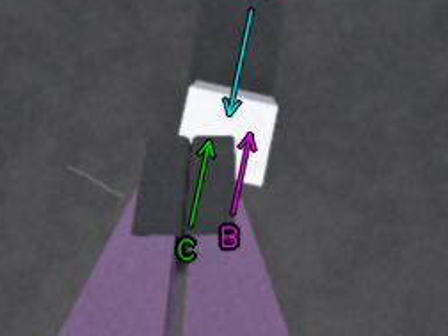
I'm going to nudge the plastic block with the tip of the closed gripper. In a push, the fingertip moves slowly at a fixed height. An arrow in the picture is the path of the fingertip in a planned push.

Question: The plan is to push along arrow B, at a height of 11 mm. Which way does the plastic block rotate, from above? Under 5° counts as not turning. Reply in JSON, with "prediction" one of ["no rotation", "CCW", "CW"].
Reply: {"prediction": "CCW"}
